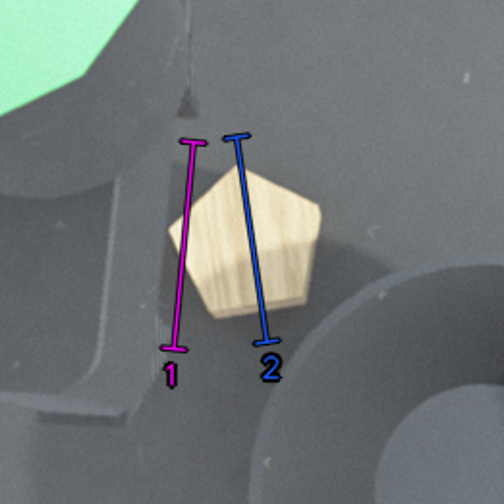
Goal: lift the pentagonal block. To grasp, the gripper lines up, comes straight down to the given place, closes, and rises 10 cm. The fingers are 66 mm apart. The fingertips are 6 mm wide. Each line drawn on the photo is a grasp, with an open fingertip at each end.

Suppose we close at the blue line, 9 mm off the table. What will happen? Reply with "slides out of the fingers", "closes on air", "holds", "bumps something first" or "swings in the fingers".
holds
